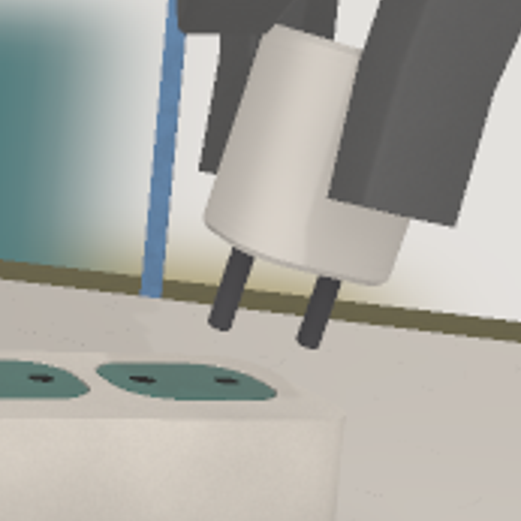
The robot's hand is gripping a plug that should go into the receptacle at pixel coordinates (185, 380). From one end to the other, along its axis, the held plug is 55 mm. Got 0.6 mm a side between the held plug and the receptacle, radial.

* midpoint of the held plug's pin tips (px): (262, 336)
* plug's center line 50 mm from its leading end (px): (352, 78)
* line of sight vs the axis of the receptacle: 76 deg
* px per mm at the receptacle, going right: 4.9
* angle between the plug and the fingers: 10 deg
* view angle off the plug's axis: 76 deg
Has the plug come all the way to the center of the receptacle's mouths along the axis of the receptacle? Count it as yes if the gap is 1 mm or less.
no
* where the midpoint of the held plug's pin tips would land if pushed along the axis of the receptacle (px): (254, 422)
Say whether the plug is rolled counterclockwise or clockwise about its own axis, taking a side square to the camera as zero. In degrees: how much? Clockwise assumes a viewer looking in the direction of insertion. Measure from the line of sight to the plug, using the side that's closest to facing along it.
counterclockwise, 34 deg
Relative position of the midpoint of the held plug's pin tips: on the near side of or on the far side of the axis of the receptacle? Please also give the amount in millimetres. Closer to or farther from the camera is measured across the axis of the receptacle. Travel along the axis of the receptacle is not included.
Unclear from this view: probably between 31.0 mm to the near side and 20.0 mm to the near side. I'd look again from closer, or from another side.
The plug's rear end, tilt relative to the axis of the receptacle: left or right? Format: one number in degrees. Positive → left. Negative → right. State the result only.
-13
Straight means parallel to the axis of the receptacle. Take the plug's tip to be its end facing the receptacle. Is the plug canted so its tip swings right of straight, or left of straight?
Left
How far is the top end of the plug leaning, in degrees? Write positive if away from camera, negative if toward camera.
-4°
